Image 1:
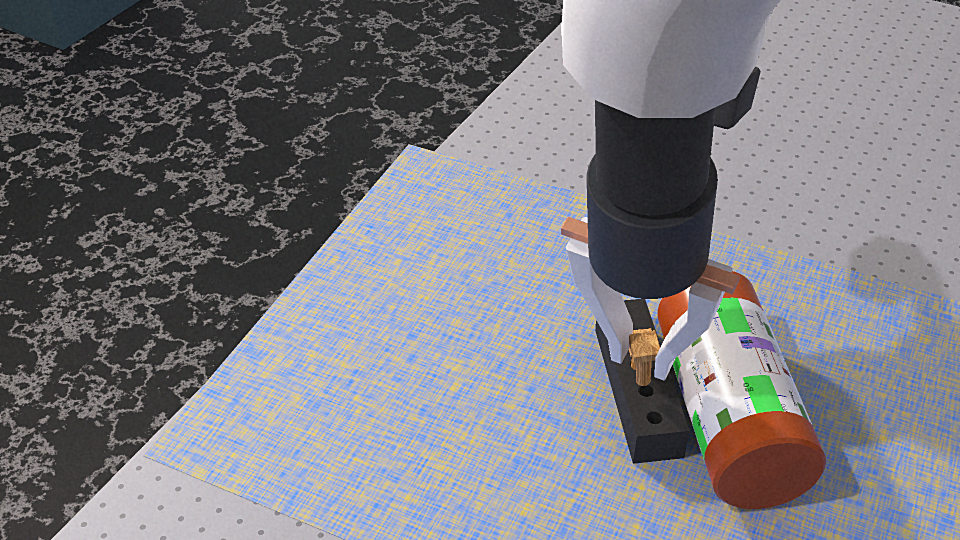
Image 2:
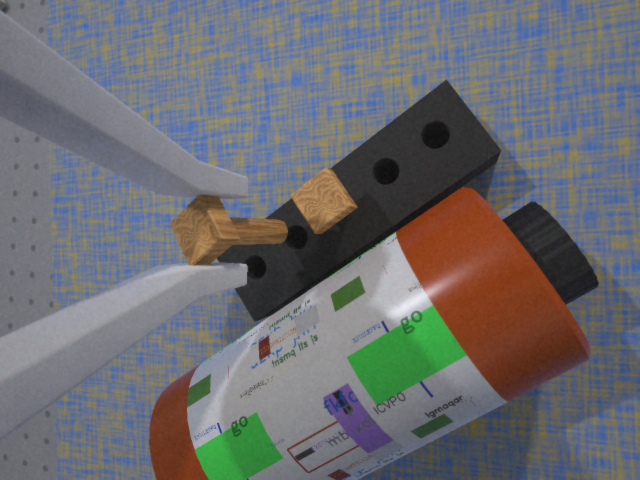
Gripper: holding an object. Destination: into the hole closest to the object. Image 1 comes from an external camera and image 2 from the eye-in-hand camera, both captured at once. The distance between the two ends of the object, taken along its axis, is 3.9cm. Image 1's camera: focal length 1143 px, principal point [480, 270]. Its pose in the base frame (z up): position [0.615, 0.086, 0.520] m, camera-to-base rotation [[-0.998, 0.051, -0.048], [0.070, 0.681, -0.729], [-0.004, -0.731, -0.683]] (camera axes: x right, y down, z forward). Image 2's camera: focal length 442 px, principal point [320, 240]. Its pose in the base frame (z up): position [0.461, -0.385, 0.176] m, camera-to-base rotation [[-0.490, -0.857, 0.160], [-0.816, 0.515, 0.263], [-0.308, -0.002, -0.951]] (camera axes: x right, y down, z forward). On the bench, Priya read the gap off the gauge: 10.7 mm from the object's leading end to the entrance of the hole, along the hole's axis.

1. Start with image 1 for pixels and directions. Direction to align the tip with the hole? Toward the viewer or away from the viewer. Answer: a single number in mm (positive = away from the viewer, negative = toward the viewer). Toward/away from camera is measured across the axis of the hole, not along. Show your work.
Image 1: tip at [643, 379], hole at [646, 390]
Image 2: tip at [277, 231], hole at [295, 237]
Let g be the gap along the axis, d the offset away from image 1's camera, and s the offset to the right in image 1
s ≈ -2.6 mm
In image 1 it looks 5.7 mm out along the axis: 0.66 g + 0.75 d = 5.7
In image 2 it looks 6.2 mm out along the axis: 0.36 g - 0.9 d - 0.26 s = 6.2
Solving: g = 10.7 mm, d = -1.8 mm
So: 1.8
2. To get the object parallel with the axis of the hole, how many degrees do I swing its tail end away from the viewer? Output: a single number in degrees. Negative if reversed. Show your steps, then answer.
If it were straight, the object would be seen about 42° from end-on
It's seen about 30° from end-on
Its tail end leans 42 - 30 = 12° toward the viewer, so its tip points away from the viewer
So: 12
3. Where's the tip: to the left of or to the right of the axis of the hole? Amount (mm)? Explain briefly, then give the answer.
Tip at [643, 379], hole at [646, 390]
Gap along the axis ≈ 10.7 mm
Pushed straight in, it lands at [641, 392]
Its miss has a component of 4.7 px to the left
Scale that way ≈ 1.78 px/mm
Offset = 4.7 / 1.78 = 2.6 mm
So: Left, 2.6 mm
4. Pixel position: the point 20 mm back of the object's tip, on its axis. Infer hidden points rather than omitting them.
[644, 361]
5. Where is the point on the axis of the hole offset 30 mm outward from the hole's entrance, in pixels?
[651, 354]
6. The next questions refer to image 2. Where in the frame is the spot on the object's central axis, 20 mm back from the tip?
[239, 231]
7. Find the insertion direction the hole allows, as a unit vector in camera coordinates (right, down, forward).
[0.31, 0.00, 0.95]
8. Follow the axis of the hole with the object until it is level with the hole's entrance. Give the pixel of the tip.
[289, 232]
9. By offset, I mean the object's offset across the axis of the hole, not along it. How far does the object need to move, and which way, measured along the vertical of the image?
2.0 mm toward the bottom
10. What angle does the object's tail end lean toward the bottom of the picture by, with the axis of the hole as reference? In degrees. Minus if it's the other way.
1
